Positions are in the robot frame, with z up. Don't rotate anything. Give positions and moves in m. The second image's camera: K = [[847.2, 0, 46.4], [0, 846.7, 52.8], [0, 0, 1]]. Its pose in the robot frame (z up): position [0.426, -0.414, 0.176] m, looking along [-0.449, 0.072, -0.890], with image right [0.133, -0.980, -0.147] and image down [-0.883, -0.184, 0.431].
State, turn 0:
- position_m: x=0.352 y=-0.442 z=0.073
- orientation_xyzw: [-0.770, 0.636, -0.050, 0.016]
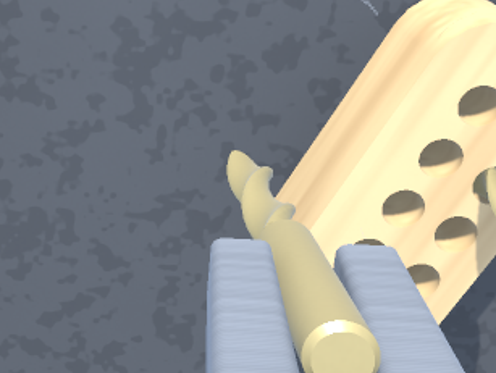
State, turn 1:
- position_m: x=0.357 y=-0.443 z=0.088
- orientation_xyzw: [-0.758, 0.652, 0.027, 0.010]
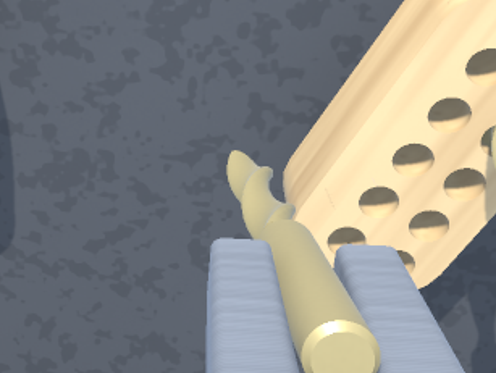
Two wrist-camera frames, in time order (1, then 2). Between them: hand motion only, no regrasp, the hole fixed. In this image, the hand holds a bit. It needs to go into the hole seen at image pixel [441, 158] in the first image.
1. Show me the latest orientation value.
[-0.758, 0.652, 0.027, 0.010]

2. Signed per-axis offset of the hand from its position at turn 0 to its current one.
x=0.005 y=-0.001 z=0.015

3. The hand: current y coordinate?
-0.443 m
